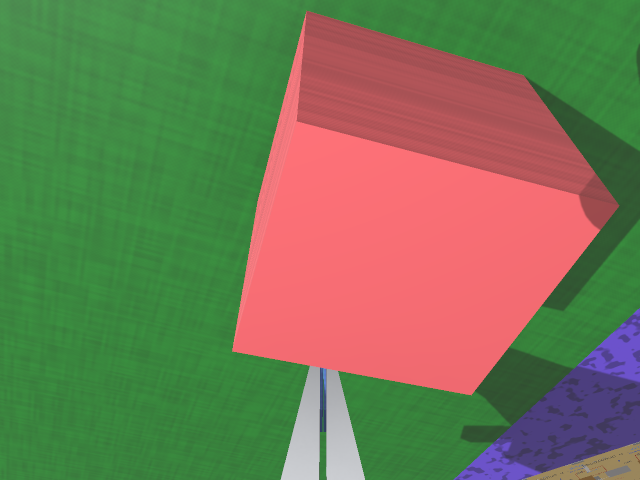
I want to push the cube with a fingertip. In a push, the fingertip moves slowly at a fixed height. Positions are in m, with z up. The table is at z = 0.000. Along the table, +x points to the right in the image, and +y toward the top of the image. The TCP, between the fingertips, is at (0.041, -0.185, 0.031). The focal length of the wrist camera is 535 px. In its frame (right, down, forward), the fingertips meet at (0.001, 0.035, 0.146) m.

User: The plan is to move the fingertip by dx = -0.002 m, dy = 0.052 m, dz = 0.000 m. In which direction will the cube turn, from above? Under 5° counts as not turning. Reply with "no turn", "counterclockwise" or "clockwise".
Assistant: clockwise
